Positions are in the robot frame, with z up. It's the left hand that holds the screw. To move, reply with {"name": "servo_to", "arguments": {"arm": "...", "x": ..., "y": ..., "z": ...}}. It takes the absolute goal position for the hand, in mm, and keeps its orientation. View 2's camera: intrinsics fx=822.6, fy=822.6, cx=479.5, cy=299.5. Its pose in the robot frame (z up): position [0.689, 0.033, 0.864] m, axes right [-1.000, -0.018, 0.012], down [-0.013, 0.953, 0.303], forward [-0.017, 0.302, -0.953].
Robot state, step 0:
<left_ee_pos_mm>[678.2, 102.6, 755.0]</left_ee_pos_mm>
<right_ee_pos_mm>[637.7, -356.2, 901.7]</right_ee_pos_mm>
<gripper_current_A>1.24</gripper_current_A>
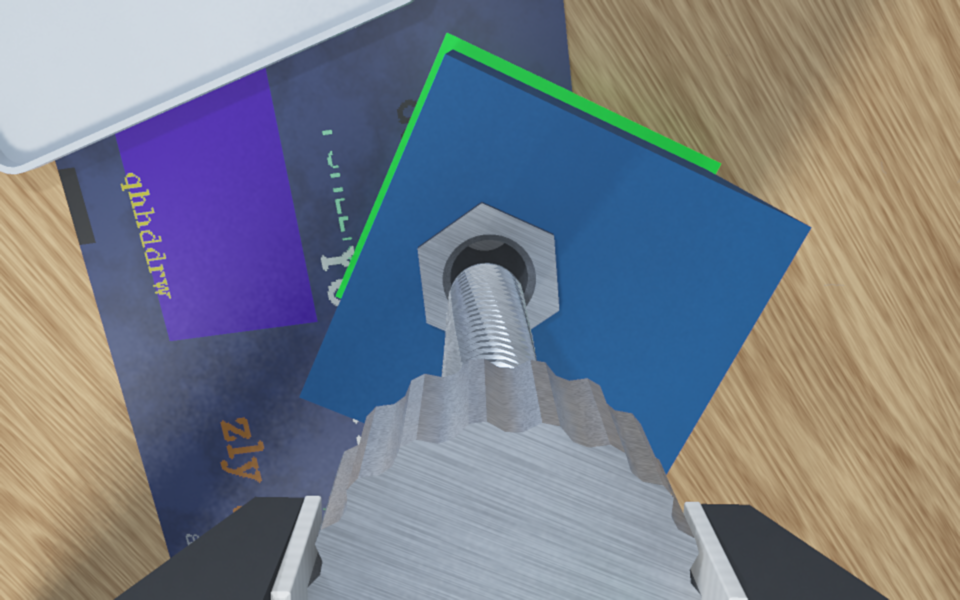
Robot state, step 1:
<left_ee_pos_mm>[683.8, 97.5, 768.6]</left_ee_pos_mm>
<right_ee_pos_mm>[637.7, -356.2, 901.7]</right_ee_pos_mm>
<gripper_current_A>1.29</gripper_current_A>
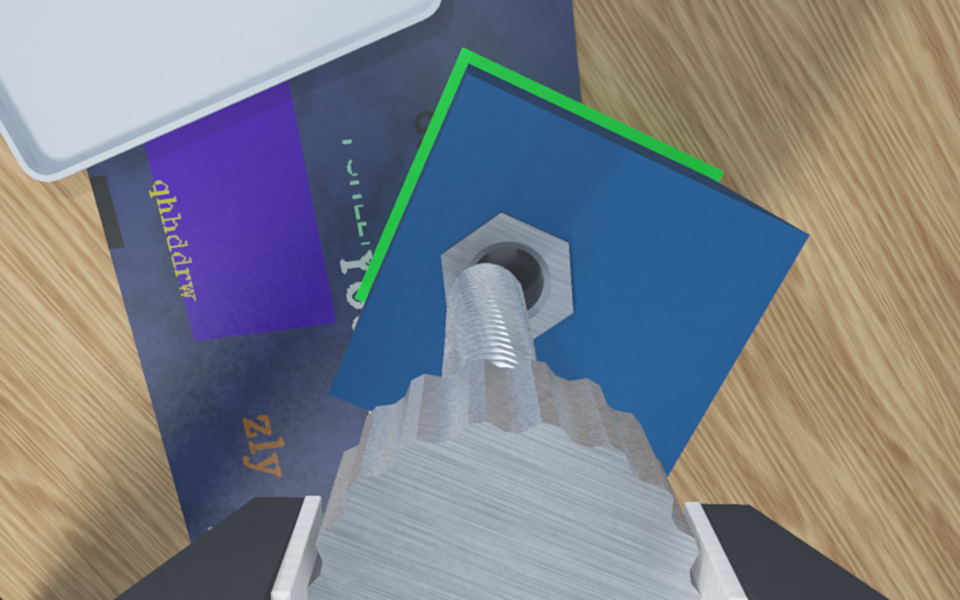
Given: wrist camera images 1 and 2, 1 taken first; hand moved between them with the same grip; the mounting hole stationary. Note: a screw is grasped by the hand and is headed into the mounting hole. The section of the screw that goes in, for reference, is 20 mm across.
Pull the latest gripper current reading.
1.29 A

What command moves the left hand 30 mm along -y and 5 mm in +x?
{"name": "servo_to", "arguments": {"arm": "left", "x": 688.8, "y": 67.5, "z": 768.6}}

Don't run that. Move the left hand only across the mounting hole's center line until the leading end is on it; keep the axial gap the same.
{"name": "servo_to", "arguments": {"arm": "left", "x": 677.4, "y": 98.1, "z": 768.6}}
